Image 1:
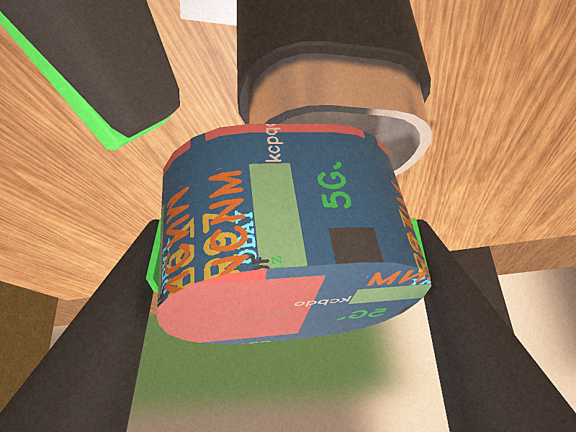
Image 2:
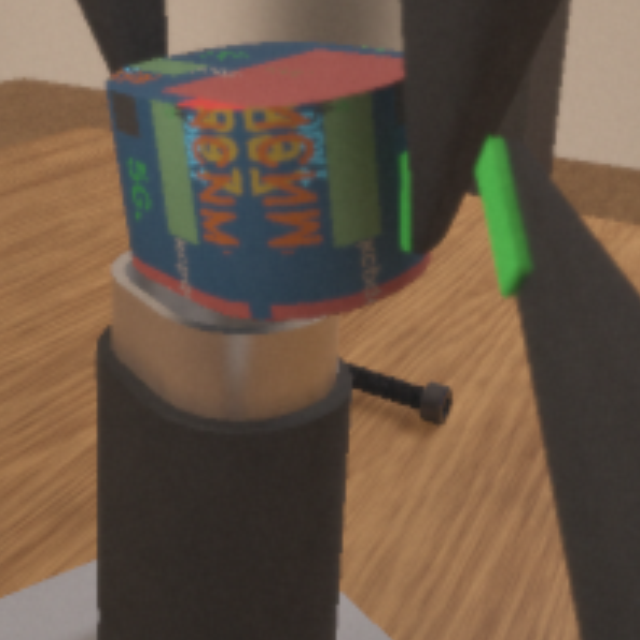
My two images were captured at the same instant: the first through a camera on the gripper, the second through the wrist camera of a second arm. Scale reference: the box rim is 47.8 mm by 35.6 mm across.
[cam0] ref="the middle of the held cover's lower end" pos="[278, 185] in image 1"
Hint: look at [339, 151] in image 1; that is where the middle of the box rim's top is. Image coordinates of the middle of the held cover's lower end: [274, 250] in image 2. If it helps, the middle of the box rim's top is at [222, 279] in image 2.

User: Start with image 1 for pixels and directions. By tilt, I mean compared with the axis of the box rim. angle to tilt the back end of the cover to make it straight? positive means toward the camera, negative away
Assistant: -6.8°

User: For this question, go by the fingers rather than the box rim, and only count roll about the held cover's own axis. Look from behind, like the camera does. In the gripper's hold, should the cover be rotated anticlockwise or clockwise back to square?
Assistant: It should be rotated anticlockwise by 7.3 degrees.

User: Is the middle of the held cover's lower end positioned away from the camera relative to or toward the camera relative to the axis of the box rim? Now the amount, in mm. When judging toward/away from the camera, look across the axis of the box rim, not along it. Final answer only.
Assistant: toward, 6.3 mm

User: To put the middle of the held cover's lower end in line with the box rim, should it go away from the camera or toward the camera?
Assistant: away

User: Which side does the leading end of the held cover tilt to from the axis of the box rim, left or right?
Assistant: left

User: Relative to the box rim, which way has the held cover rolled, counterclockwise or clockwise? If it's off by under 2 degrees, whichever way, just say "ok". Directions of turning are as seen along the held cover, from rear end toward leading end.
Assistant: counterclockwise

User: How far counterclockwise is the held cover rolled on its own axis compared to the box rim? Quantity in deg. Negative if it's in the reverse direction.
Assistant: +3.3

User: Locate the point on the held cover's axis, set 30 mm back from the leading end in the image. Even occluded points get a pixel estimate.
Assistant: [295, 302]

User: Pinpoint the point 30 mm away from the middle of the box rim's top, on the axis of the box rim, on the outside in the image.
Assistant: [354, 258]

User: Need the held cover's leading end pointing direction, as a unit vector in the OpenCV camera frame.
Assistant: [-0.13, -0.84, 0.53]

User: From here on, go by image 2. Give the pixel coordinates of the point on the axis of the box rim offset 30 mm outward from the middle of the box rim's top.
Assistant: [226, 126]

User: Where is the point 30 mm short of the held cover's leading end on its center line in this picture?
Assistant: [256, 79]

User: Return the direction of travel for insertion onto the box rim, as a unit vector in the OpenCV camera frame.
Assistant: [-0.03, 0.97, 0.22]

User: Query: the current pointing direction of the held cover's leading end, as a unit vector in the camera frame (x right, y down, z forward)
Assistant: [0.11, 0.96, 0.26]

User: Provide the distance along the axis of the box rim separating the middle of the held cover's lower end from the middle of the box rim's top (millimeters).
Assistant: 11.8 mm

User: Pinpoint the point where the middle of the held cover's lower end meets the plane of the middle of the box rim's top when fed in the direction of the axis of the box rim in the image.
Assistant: [272, 314]

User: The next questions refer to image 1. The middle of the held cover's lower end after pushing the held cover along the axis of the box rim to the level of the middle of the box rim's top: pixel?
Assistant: [276, 145]
